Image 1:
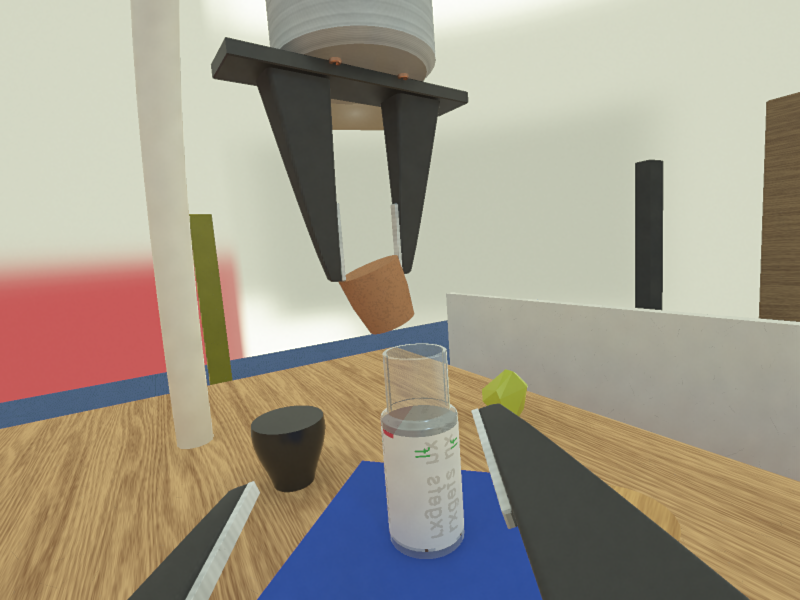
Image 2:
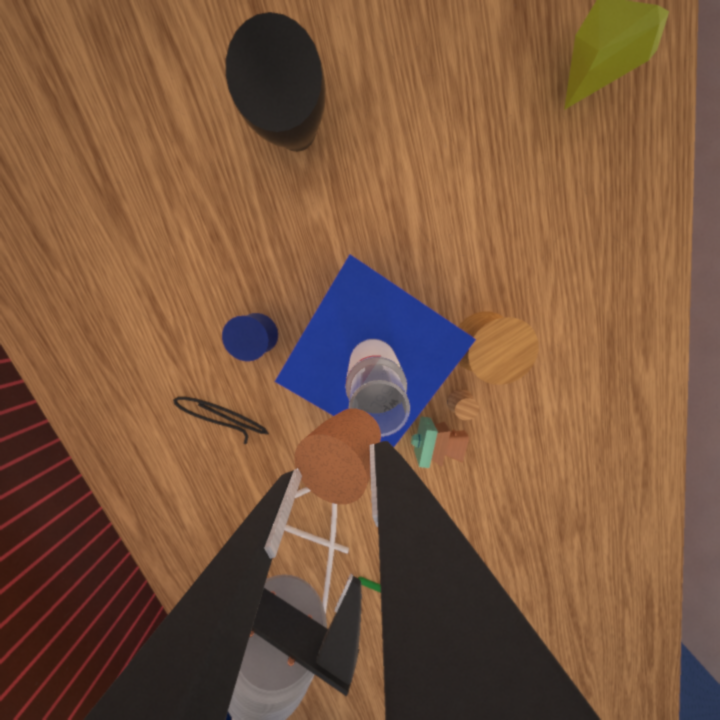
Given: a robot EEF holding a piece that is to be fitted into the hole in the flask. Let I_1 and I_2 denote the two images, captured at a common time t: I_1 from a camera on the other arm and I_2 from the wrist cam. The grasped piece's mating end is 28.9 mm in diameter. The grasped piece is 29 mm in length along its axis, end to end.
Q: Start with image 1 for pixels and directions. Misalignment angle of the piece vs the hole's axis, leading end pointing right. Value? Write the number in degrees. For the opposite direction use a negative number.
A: 19
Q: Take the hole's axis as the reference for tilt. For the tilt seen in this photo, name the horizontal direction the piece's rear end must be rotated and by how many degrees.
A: Right, 19°
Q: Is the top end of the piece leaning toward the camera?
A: Yes
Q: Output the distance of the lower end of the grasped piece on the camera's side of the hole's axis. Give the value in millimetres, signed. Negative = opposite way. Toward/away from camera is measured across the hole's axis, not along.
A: 6
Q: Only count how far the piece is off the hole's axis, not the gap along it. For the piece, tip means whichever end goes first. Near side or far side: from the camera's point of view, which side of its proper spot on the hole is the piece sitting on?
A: Near side
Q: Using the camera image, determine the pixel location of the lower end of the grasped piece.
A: [392, 322]
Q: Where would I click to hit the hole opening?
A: [414, 350]
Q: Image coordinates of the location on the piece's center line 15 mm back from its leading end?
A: [379, 294]
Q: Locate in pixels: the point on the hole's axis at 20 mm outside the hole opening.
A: [411, 312]
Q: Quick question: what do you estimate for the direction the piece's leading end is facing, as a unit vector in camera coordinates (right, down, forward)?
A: [0.39, 0.89, 0.24]
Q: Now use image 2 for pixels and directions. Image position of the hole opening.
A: [379, 409]
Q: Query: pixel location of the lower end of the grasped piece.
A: [357, 431]
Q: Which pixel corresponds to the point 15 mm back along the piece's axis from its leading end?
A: [344, 449]
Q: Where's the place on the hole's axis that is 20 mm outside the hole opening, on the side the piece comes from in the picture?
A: [381, 428]
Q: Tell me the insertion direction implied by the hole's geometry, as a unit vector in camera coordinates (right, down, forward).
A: [0.01, -0.25, 0.97]
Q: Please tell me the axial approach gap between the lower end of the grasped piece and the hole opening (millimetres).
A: 17 mm
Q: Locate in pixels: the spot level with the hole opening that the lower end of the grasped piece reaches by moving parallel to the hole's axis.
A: [357, 415]
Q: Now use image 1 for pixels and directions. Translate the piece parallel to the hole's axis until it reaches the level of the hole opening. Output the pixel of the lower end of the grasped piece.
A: [394, 355]
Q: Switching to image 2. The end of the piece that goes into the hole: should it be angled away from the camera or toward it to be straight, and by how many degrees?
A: Away from the camera, 2°
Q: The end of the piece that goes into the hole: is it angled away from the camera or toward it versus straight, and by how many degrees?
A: Toward the camera, 2°
